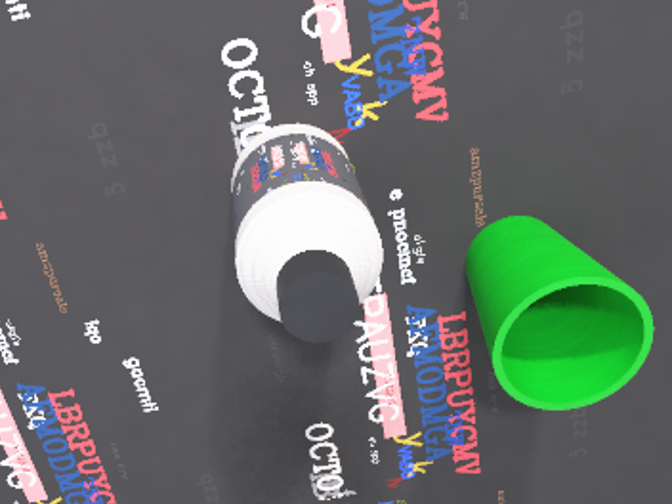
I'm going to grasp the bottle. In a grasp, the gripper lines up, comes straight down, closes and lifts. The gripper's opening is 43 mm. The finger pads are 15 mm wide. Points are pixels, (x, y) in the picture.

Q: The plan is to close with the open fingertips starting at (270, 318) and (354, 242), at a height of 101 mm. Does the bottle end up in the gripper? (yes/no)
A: yes
